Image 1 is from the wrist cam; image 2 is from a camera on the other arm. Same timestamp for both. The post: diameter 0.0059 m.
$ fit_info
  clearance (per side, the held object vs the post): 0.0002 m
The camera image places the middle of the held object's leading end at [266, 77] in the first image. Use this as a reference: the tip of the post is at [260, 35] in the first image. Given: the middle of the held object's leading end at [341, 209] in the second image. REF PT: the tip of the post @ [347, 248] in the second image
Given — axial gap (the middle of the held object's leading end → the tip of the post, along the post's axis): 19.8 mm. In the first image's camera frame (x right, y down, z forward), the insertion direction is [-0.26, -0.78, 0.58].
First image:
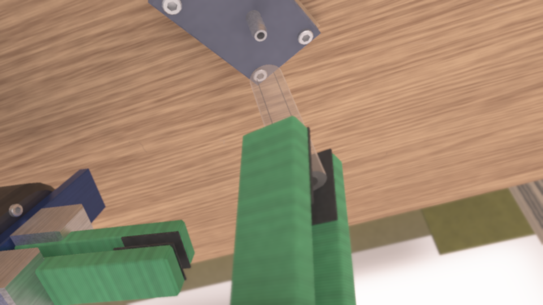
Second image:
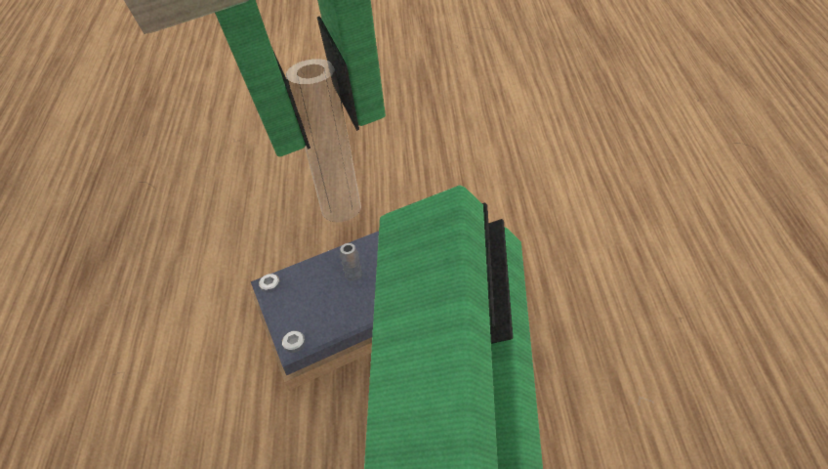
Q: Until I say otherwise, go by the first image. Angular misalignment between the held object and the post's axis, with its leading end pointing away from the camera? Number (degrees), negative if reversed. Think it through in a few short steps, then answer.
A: Leading end at [266, 77]
10 mm back along its center line: [273, 98]
If it were straight, that would be at [273, 98]
The difference has a component of 0.0 px towards the camera
At about 2.22 px/mm, that's 0.0 / 2.22 = 0.0 mm
Its rear end leans asin(0.0 / 10) = 0° that way
=> 0
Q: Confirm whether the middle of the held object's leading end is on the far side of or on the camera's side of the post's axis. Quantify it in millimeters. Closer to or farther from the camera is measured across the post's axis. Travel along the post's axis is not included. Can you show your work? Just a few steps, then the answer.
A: The first image: leading end at [266, 77], post at [260, 35]
The second image: leading end at [341, 209], post at [347, 248]
Let g be the gap along the axis, d the offset away from the first image's camera, and s the offset to the right in the first image
s ≈ -3.7 mm
In the first image it looks 12.8 mm out along the axis: 0.59 g + 0.81 d + 0.02 s = 12.8
In the second image it looks 11.2 mm out along the axis: 0.7 g - 0.12 d + 0.7 s = 11.2
Solving: g = 19.9 mm, d = 1.4 mm
=> Far side, 1.4 mm
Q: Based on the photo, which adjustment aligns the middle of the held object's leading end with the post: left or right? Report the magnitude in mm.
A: Right, 3.7 mm
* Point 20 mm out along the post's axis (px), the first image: [275, 70]
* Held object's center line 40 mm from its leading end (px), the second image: [312, 80]
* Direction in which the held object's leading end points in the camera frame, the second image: [0.07, 0.70, 0.71]
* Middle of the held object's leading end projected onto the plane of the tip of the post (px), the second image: [352, 256]
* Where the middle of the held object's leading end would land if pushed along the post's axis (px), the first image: [252, 42]
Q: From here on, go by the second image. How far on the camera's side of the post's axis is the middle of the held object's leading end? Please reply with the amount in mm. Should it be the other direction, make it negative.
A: +3.8
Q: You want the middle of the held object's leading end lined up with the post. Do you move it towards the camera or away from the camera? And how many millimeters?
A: Away, 3.8 mm
